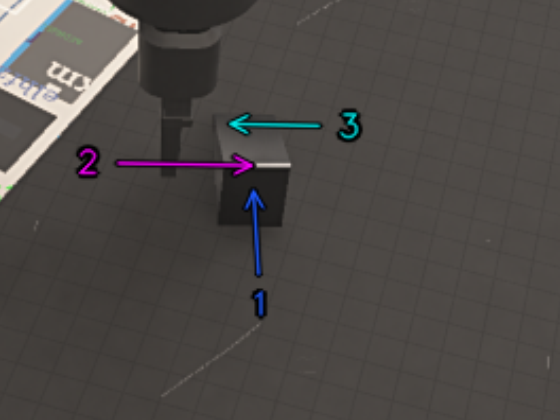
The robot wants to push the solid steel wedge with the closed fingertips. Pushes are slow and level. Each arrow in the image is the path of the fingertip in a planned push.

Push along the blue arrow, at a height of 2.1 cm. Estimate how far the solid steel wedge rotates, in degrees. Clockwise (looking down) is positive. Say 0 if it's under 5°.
0
